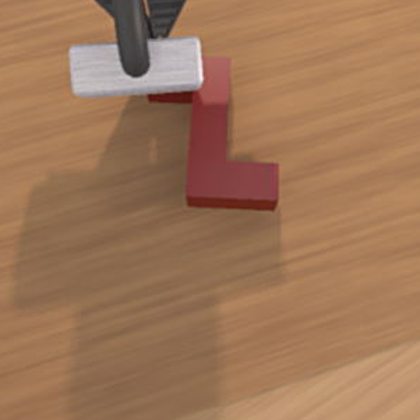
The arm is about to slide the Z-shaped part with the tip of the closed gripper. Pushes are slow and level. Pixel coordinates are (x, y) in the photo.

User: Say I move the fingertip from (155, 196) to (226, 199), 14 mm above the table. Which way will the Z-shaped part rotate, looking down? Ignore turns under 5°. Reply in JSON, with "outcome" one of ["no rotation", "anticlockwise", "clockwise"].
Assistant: {"outcome": "anticlockwise"}
